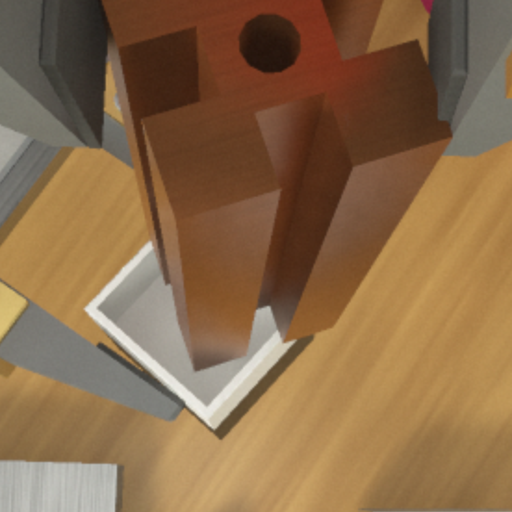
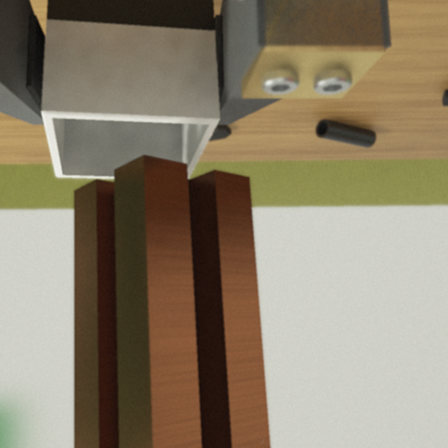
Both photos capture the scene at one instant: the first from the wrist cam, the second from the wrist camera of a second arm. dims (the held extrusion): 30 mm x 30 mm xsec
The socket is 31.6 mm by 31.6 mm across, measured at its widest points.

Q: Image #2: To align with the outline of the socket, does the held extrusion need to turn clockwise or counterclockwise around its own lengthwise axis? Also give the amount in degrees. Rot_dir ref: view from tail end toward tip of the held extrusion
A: Counterclockwise, 29.3°
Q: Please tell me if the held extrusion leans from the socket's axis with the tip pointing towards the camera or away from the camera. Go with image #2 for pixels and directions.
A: Towards
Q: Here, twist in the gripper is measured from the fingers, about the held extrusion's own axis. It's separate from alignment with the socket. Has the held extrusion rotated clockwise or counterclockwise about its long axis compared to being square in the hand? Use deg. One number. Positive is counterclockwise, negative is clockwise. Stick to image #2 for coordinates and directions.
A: 20.4
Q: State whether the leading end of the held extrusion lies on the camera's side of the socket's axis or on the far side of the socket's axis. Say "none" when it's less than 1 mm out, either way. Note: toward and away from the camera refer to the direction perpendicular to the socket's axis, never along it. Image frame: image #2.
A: Far side
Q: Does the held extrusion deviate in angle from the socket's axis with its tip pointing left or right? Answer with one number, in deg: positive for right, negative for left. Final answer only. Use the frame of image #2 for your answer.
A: -1.3
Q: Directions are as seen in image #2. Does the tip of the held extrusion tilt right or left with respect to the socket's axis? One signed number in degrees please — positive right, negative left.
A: -1.3
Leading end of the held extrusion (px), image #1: [241, 281]
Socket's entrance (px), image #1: [202, 302]
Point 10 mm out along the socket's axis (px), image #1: [198, 291]
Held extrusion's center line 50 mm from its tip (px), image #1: [249, 212]
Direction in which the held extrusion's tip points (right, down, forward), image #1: [-0.10, 0.13, 0.99]
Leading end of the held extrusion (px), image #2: [159, 183]
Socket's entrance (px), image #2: [127, 152]
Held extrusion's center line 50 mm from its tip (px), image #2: [168, 405]
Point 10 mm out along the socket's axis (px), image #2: [127, 194]
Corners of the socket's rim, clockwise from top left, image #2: [51, 117], [209, 124], [182, 178], [62, 175]
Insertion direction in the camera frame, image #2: [-0.01, -0.96, 0.27]
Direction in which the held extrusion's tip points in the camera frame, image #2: [-0.04, -0.98, 0.20]
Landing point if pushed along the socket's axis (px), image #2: [159, 161]
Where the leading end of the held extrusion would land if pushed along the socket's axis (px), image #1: [242, 288]
